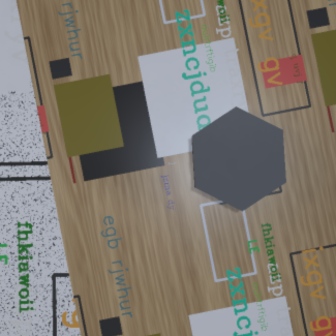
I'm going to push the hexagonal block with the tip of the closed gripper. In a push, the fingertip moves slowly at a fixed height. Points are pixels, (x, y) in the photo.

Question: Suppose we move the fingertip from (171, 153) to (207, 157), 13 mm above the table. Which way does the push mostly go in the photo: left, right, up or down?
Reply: right

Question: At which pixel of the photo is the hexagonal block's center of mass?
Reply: (237, 159)

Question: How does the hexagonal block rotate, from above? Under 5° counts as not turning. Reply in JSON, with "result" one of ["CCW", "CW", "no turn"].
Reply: {"result": "no turn"}
